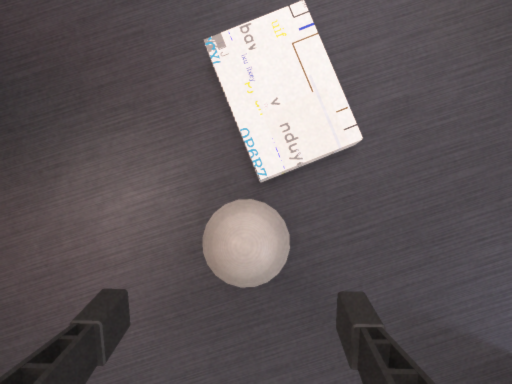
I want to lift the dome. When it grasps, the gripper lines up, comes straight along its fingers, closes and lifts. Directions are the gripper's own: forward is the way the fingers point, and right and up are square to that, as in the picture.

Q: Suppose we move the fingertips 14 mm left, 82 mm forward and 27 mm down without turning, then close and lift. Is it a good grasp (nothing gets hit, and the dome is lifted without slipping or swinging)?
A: No

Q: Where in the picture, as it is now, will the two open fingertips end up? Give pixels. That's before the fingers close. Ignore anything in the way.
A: (161, 275) and (280, 276)

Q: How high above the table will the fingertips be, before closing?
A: 10 mm

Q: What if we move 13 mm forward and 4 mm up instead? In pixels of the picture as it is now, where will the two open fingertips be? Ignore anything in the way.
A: (142, 278) and (329, 280)

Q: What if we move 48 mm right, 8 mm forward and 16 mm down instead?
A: (270, 339) and (462, 342)
